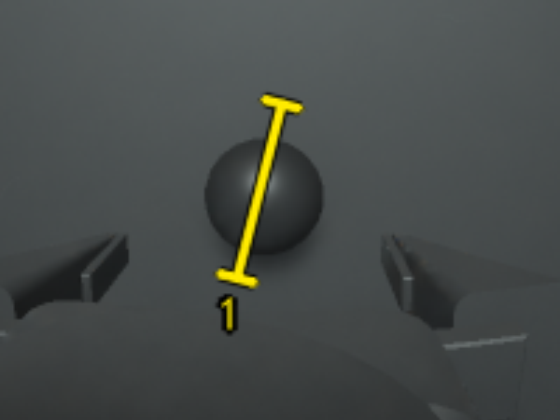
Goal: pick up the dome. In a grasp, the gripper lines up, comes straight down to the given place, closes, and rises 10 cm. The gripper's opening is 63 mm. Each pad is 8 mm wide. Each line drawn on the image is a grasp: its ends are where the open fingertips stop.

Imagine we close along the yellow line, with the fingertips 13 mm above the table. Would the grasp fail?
Yes.
